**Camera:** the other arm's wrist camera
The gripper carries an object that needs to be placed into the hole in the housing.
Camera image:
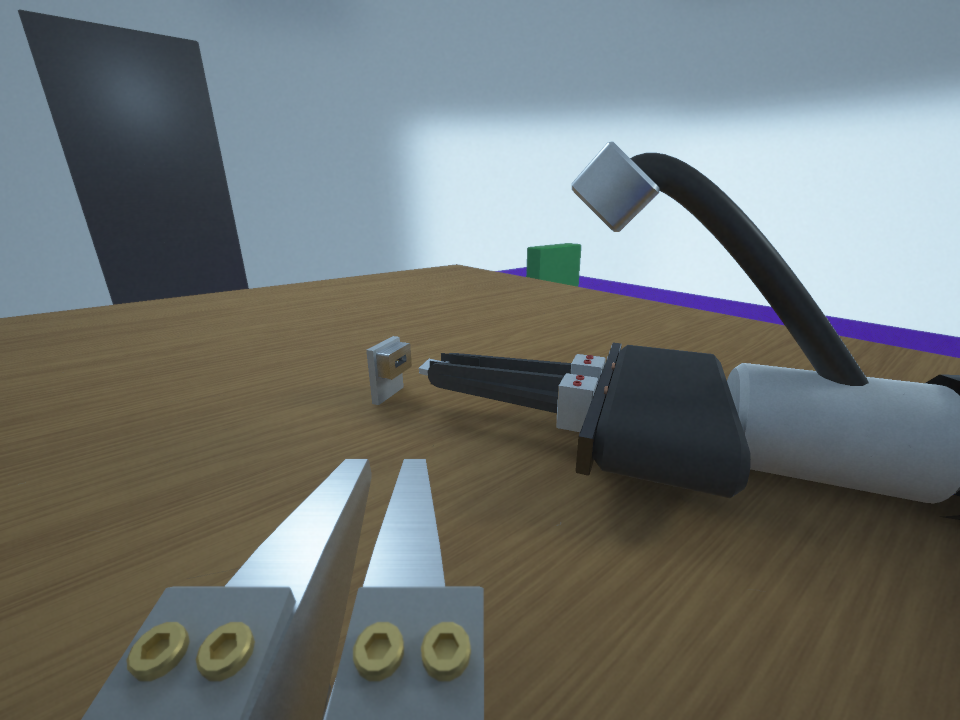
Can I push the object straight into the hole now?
Not yet. Tilt the object's tail end 4 degrees toward the top of the picture, pivoting on its leading end. Twist it 9 degrees clockwise, as seen from its tail end. Move the object 0.9 mm toward the top of the picture and 1.8 mm away from the viewer. Then slide it straight in.

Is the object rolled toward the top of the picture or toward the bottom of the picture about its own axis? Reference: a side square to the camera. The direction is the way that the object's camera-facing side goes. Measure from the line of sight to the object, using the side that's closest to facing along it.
Down

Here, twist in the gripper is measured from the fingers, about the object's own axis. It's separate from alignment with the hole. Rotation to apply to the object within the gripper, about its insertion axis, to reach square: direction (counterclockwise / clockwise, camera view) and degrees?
clockwise, 9°

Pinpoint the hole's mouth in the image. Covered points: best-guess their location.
[400, 361]

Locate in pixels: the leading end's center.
[424, 365]

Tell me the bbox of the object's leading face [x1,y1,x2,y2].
[418, 358, 429, 373]

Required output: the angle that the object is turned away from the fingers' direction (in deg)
4

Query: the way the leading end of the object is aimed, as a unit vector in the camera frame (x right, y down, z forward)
[-0.91, -0.19, 0.36]

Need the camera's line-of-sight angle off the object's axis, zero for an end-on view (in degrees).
62

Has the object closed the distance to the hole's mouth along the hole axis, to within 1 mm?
No

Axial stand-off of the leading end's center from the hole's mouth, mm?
18.4 mm

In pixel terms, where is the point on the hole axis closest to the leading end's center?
[425, 364]
